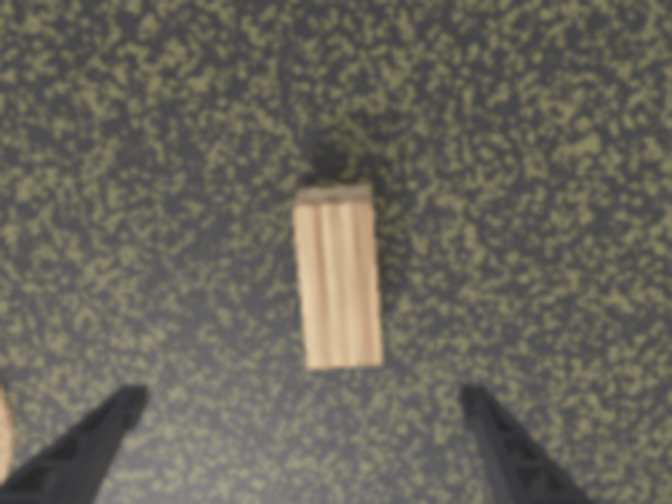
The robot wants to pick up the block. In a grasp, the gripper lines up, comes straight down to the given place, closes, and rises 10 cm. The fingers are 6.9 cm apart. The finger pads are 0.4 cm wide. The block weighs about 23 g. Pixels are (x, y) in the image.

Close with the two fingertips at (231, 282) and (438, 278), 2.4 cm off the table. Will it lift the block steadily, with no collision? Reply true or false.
true
